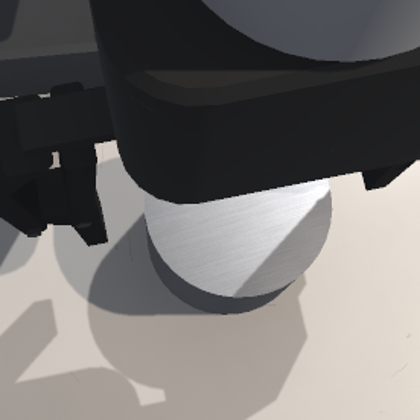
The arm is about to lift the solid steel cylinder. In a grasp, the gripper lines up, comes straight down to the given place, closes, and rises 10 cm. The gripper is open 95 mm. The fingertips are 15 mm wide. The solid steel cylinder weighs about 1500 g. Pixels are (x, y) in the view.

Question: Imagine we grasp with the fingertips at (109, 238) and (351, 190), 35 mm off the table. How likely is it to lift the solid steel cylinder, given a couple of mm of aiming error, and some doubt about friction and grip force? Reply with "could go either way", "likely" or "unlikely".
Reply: likely
